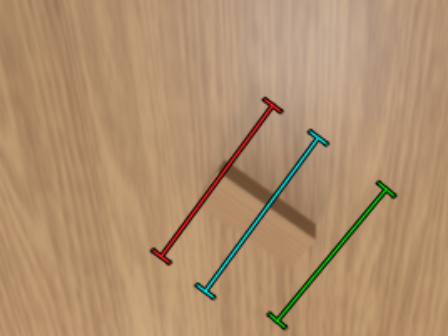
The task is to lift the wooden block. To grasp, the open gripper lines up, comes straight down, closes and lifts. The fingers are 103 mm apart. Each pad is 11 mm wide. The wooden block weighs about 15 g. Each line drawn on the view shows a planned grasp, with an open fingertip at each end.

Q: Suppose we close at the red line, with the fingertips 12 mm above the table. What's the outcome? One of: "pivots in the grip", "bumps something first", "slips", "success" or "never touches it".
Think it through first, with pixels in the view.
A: Open fingertips: [161, 256] and [272, 105]
Way in: clear.
The fingers overlap it by 8 mm from their tips.
Width at the pads: 20 mm
Once gripped, the pads press on it head-on.
Weight: about 15 g
Center of mass: [258, 214], 27 mm horizontally from the middle of where it's gripped
The pads can hold that.
Answer: success
